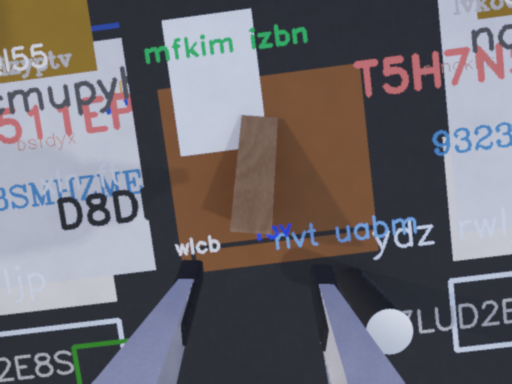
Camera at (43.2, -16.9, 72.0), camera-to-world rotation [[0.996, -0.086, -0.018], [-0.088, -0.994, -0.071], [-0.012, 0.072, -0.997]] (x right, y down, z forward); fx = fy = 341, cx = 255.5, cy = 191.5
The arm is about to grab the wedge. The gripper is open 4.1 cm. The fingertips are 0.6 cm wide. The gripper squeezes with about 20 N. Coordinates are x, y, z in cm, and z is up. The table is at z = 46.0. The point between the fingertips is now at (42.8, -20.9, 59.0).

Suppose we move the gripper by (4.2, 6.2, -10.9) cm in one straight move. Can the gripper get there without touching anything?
Yes
